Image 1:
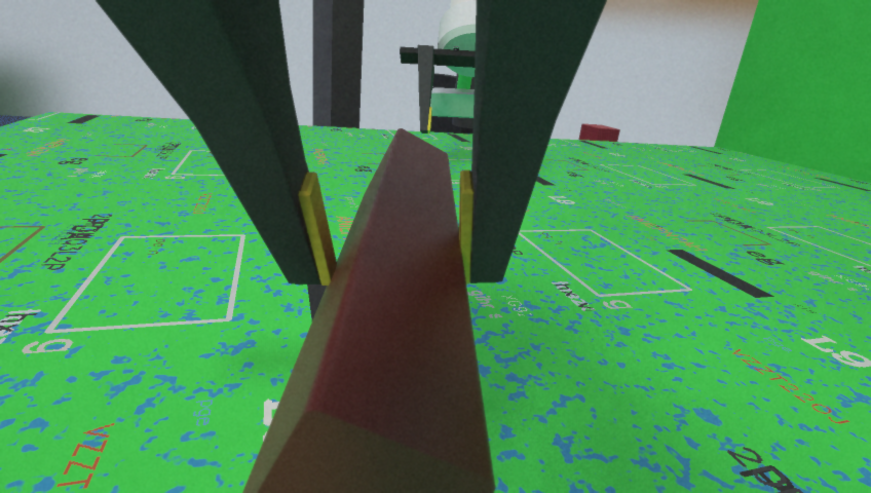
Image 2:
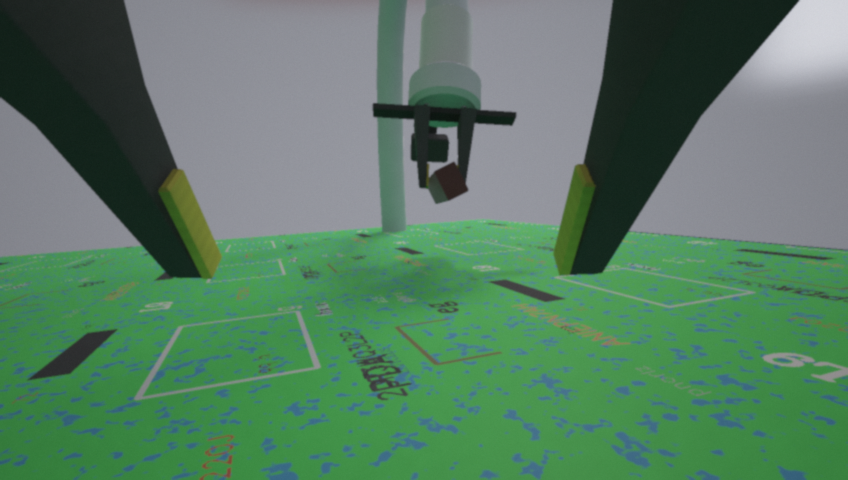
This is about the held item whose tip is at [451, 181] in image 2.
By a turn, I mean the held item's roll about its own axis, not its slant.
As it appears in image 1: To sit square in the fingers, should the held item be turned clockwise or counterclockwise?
counterclockwise
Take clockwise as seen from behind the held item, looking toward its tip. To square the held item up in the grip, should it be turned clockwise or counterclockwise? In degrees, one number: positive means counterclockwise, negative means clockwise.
30
